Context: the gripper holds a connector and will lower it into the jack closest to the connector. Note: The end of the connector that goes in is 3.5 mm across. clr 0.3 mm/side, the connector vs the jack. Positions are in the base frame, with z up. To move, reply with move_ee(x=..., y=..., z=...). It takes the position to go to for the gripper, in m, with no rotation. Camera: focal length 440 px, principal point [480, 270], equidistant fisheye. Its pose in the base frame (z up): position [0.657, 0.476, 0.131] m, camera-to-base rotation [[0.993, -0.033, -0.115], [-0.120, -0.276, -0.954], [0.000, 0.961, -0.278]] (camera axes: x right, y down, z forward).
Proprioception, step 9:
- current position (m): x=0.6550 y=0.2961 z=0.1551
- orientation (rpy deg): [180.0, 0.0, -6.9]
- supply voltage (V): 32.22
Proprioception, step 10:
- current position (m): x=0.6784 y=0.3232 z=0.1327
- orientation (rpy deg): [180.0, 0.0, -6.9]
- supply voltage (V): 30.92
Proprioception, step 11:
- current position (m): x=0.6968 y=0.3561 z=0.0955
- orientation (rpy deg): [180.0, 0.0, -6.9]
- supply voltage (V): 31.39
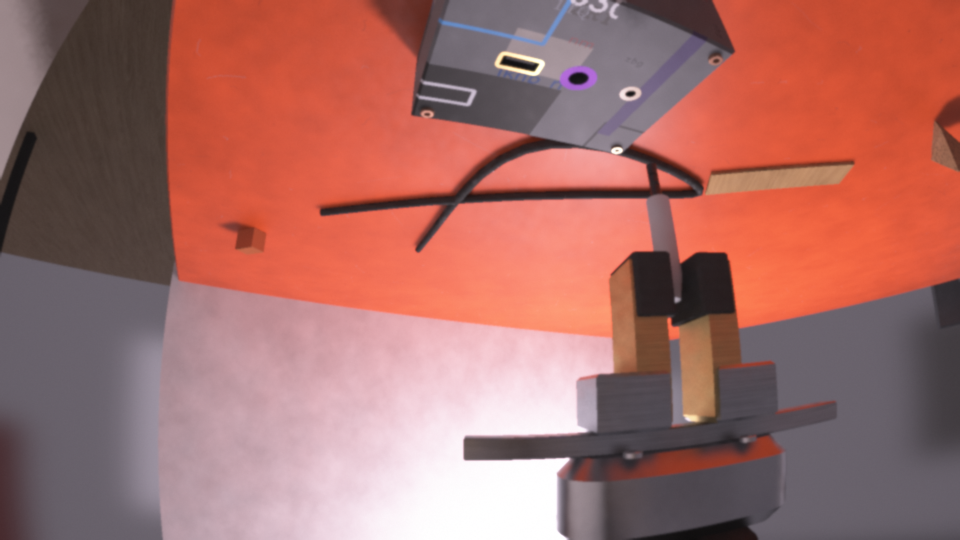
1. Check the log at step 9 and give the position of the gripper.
x=0.6550 y=0.2961 z=0.1551
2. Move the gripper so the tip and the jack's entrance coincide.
move_ee(x=0.6946, y=0.3563, z=0.0661)
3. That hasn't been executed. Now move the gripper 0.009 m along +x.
move_ee(x=0.7058, y=0.3561, z=0.0955)
